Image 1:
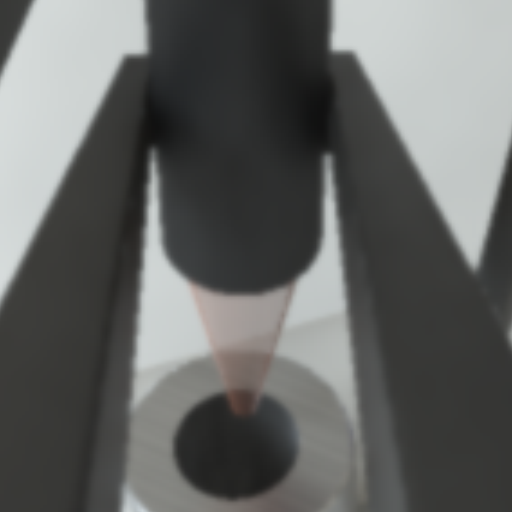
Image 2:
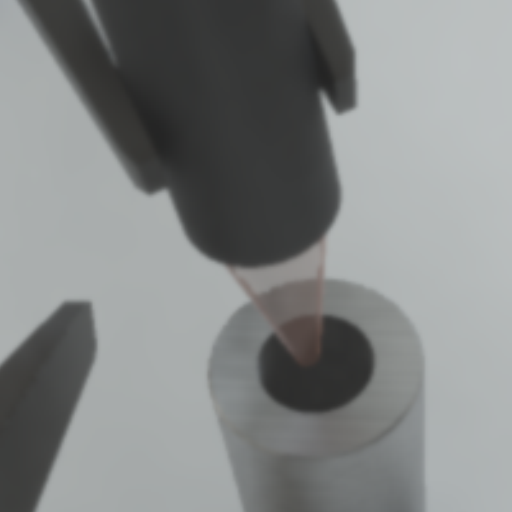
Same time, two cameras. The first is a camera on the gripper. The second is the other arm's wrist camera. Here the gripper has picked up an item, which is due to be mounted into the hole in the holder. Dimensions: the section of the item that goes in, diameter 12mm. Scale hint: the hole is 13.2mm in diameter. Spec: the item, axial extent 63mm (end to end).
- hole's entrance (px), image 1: [236, 443]
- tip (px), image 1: [244, 406]
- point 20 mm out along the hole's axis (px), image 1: [215, 321]
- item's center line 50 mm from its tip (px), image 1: [239, 29]
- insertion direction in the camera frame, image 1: [0.10, 0.75, 0.65]
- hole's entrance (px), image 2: [315, 362]
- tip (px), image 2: [308, 356]
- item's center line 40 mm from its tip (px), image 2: [227, 94]
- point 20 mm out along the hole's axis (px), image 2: [299, 249]
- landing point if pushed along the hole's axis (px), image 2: [311, 377]
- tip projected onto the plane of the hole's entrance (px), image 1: [247, 429]

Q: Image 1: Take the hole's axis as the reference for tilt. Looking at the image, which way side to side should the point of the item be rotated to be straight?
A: Right

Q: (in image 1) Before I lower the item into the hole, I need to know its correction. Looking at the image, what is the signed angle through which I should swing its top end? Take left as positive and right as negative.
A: 5°

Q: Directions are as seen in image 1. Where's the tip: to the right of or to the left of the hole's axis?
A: right

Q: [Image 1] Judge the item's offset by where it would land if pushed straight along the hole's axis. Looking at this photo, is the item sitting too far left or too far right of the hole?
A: It's sitting too far right.

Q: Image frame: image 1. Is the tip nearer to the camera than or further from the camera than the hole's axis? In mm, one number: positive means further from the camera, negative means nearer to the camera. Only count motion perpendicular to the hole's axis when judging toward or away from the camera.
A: 1

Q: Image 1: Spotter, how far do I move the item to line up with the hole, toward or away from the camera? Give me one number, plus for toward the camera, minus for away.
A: +1 mm

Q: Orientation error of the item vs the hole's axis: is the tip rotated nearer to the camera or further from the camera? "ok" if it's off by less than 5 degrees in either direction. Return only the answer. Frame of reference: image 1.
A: ok
